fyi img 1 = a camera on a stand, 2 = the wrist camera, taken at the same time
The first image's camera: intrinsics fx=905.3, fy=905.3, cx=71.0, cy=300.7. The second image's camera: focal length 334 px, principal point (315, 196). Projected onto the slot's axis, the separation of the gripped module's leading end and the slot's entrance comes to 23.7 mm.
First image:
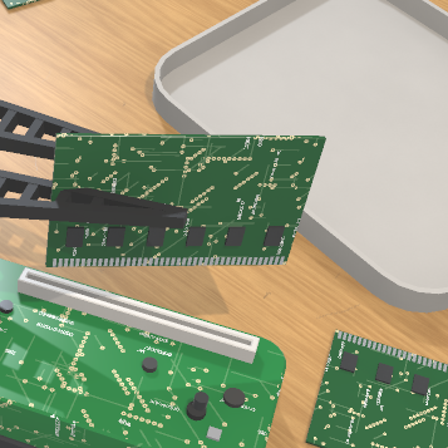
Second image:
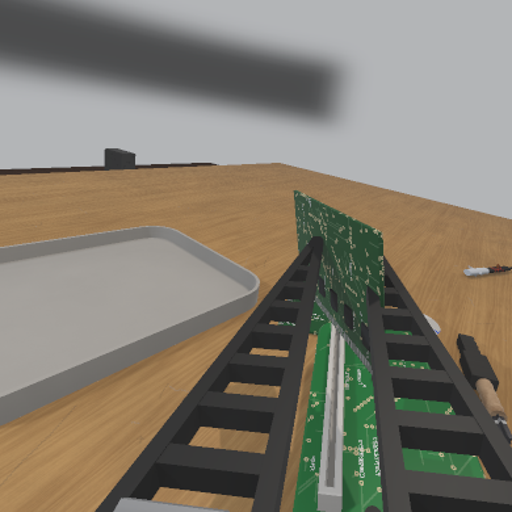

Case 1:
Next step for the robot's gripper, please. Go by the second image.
Tilt the gripped module's back end 5.1° right, pivoting on its leading end. Turn it 25.8° clockwise, as seen from its back end. Move the gripped module 2.4 mm right and 8.0 mm to the near side. Then push it straight in.

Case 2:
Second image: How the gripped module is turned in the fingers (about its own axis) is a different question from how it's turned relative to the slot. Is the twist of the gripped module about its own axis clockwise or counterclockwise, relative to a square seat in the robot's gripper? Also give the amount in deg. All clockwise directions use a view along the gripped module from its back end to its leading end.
counterclockwise, 25.8°
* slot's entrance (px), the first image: (136, 307)
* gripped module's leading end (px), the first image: (167, 264)
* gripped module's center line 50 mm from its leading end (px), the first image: (191, 145)
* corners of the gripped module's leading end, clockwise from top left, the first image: (51, 264), (278, 262), (280, 265), (51, 267)
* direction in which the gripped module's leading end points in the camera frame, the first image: [-0.08, 0.73, 0.68]
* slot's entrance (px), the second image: (335, 381)
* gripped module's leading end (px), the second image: (332, 321)
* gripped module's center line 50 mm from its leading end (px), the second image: (325, 213)
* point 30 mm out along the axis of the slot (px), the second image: (338, 319)
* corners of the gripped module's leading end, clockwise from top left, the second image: (302, 284), (304, 283), (383, 383), (379, 385)
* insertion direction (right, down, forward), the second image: [-0.02, 0.98, 0.20]
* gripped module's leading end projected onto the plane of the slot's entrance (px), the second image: (330, 367)
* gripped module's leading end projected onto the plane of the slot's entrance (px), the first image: (159, 309)

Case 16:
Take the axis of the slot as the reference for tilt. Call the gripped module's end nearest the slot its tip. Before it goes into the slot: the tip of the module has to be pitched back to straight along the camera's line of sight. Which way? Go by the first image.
Away from the lens
